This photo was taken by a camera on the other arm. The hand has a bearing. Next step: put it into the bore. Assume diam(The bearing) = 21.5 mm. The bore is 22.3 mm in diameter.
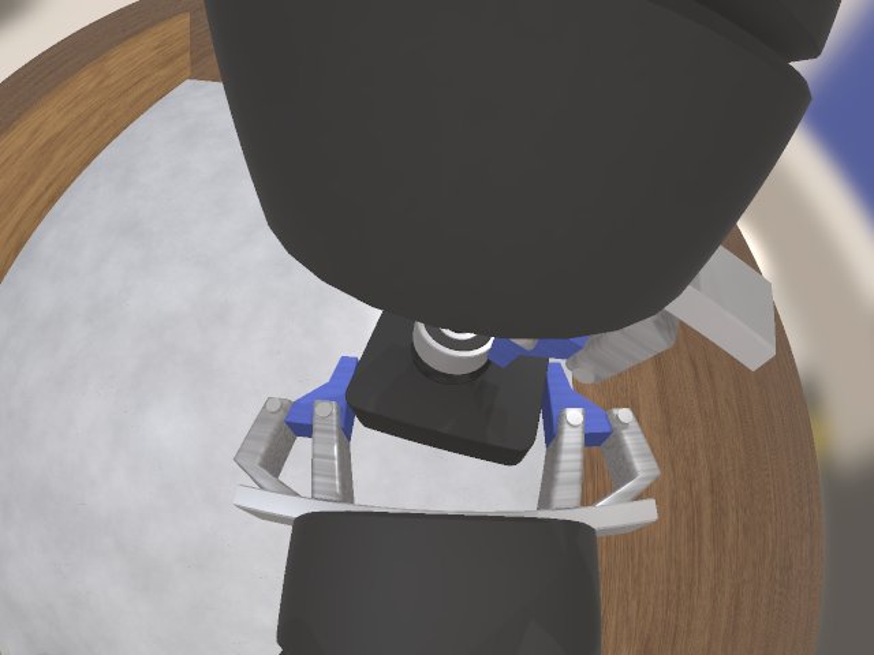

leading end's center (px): (452, 339)
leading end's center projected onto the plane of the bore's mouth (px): (452, 347)
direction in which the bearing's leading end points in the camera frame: [-0.15, 0.59, 0.80]
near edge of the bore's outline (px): (453, 382)
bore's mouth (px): (452, 346)
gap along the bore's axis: 4.0 mm
